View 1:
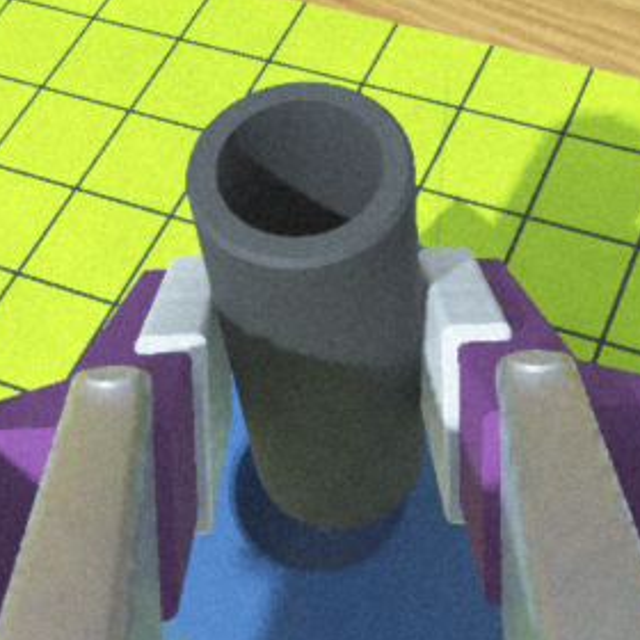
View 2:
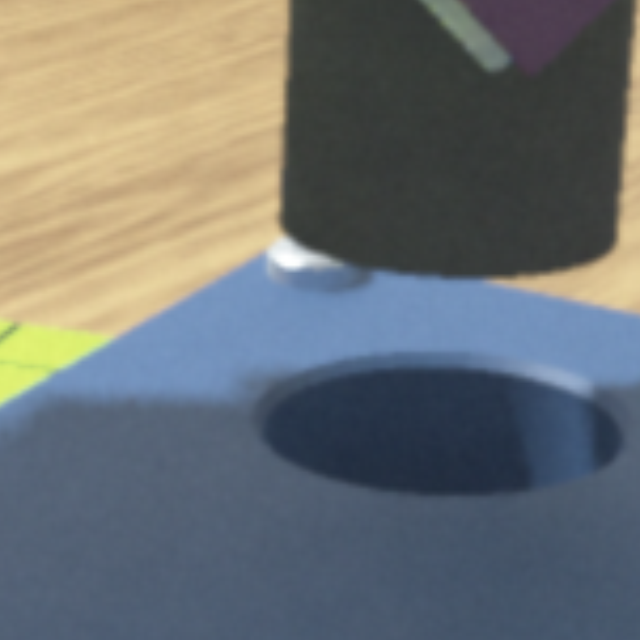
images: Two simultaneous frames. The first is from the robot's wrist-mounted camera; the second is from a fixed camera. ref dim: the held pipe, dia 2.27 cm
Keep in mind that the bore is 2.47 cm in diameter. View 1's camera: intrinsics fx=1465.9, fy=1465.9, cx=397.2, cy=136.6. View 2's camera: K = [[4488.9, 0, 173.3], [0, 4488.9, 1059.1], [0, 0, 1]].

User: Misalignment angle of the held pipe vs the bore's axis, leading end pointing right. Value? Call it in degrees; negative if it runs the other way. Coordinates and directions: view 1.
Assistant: 3.2
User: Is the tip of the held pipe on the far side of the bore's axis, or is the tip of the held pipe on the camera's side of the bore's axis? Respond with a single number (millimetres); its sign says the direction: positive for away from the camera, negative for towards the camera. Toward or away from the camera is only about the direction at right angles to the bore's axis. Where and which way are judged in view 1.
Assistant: -0.9
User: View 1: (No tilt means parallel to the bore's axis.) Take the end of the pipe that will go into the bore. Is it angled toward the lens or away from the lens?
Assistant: Toward the lens
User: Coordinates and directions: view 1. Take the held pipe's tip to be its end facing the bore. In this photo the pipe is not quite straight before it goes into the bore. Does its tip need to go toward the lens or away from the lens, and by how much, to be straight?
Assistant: Away from the lens, 2.3°
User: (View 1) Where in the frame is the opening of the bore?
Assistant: x=321, y=483
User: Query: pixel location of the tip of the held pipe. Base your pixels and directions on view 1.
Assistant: x=339, y=447
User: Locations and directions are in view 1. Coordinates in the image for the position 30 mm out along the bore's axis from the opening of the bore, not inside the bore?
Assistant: x=317, y=392
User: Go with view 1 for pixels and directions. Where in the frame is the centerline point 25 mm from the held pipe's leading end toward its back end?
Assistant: x=327, y=357
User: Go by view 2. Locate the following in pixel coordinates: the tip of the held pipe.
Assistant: x=448, y=230
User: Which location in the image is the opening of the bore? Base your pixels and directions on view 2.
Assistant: x=442, y=421
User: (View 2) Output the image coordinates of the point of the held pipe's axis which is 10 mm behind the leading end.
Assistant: x=457, y=81
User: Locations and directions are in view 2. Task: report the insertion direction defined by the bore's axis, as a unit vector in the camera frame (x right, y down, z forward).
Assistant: [-0.01, 0.87, 0.50]
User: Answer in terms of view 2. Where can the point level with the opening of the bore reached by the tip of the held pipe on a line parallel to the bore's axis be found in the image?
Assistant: x=439, y=436
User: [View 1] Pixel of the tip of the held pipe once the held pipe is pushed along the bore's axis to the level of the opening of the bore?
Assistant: x=340, y=488
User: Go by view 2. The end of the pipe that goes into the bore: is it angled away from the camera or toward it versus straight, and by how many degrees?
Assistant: Toward the camera, 3.7°
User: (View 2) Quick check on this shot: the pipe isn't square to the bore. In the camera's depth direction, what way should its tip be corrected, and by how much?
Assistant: Away from the camera, 3.7°
